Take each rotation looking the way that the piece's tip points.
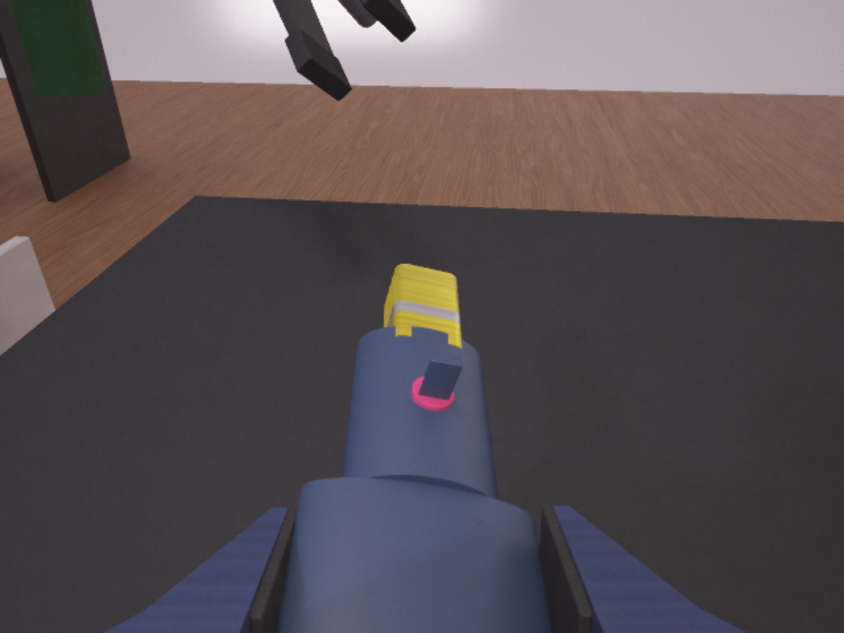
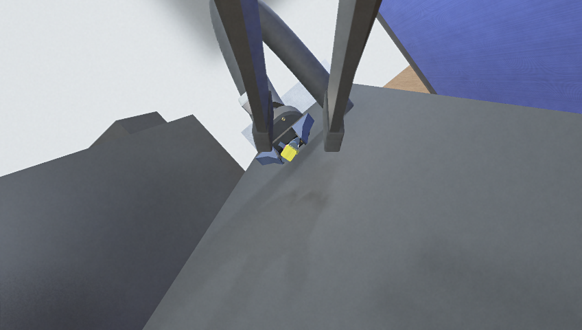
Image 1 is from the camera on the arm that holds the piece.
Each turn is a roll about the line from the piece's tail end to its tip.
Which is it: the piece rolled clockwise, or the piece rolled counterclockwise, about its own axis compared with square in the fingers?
clockwise
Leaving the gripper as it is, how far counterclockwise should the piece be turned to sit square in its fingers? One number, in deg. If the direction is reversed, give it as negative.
+15
